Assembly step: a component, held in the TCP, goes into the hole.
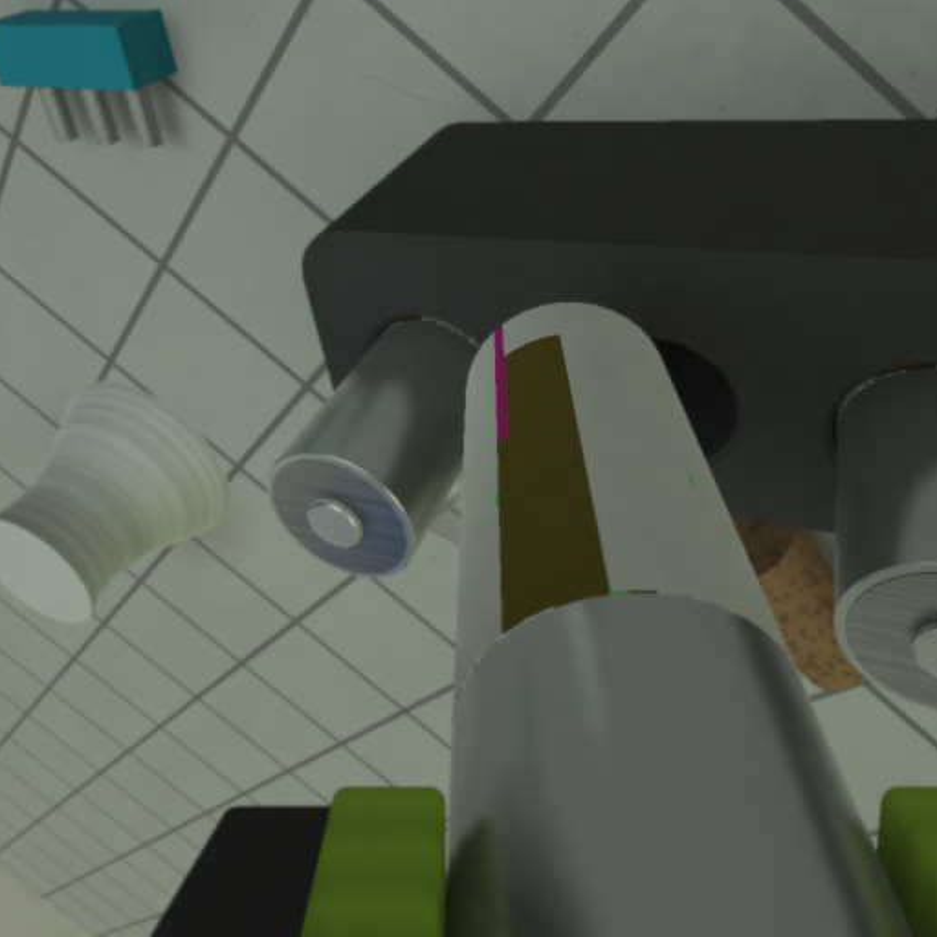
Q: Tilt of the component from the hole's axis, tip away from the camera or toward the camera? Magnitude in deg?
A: 14° away
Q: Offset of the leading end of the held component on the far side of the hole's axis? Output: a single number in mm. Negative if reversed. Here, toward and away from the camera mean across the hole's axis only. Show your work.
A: Tip at (565, 392), hole at (653, 408)
Gap along the axis ≈ 23.2 mm
Pushed straight in, it lands at (616, 282)
Its miss has a component of 104.1 px toward the camera
Scale that way ≈ 6.04 px/mm
Offset = 104.1 / 6.04 = 17.2 mm
Final answer: -17.2
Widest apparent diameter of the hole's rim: 165 px
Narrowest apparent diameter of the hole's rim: 122 px
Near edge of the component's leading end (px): (588, 302)
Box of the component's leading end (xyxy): [466, 300, 665, 475]
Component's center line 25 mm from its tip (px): (596, 555)
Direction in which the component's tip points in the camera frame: [0.00, -0.36, 0.93]
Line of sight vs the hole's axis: 40°
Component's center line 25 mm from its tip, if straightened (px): (480, 578)
